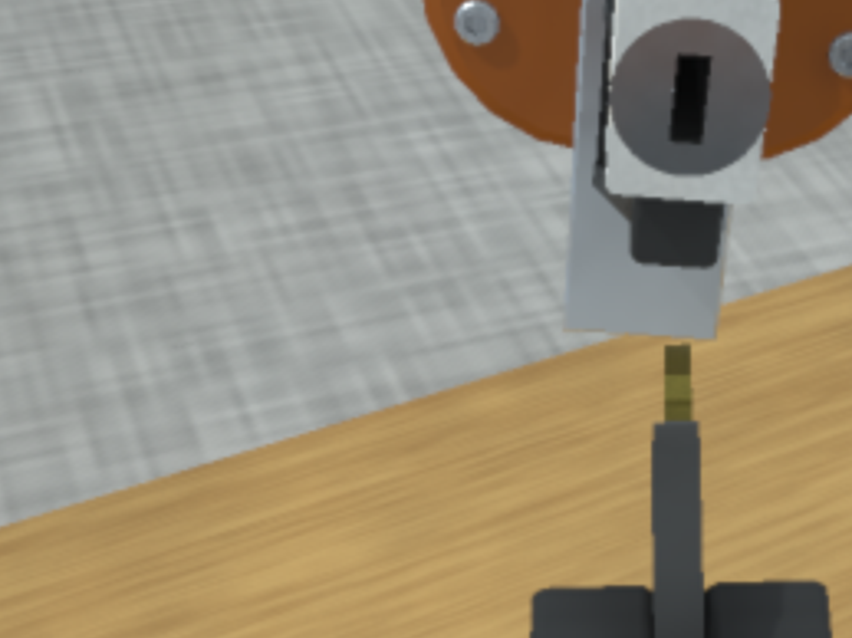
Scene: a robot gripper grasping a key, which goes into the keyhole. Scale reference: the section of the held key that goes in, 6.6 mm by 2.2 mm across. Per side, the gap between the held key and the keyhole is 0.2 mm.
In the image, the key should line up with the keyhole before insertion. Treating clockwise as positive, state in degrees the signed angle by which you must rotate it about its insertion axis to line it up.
+7°
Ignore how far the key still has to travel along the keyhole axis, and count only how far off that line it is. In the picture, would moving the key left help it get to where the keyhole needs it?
No
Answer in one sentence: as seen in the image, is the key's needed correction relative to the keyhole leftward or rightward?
Its needed correction is rightward.
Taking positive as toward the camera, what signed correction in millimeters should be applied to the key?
+22 mm
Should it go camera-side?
Yes.
